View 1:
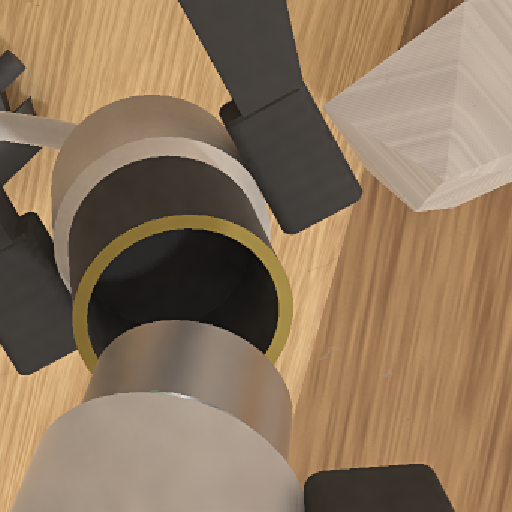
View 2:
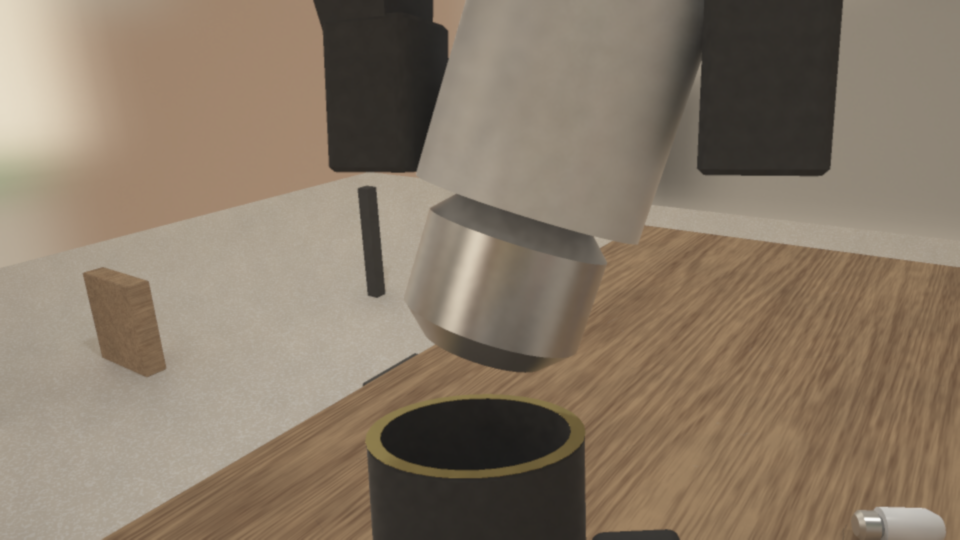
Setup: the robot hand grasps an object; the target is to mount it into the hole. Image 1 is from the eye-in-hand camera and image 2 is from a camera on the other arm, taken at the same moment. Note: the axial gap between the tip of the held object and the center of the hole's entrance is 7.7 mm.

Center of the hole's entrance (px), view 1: (183, 316)
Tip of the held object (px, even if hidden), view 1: (195, 383)
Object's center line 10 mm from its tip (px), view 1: (174, 466)
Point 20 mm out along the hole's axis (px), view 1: (219, 449)
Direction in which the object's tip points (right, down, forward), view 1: [0.24, -0.43, 0.87]
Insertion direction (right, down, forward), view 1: [-0.06, -0.32, 0.95]
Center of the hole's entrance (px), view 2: (475, 430)
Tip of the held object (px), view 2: (483, 346)
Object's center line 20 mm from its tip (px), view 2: (546, 145)
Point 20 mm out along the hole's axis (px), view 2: (467, 221)
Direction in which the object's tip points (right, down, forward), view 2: [-0.29, 0.94, 0.17]
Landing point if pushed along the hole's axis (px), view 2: (486, 422)
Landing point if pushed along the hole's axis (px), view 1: (183, 337)
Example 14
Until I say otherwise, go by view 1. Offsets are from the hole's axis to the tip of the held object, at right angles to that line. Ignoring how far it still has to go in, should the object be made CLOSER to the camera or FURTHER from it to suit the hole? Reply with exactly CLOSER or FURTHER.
CLOSER
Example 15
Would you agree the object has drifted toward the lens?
No
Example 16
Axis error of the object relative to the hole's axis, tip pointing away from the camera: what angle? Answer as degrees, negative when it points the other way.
-3
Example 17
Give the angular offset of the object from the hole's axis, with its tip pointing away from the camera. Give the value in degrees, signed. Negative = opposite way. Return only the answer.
-3
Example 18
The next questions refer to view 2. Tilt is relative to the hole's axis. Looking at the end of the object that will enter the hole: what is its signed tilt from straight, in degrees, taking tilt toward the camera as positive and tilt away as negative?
-2°
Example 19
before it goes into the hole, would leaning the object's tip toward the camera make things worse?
no
